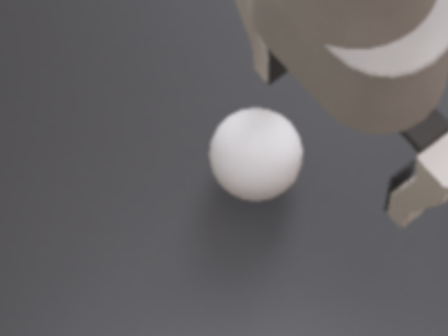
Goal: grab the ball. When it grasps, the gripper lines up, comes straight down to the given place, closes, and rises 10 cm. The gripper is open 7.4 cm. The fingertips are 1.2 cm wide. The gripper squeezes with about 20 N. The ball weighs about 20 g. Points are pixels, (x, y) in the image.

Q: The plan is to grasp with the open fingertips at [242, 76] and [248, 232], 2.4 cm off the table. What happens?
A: It's held firmly, and lifts cleanly.
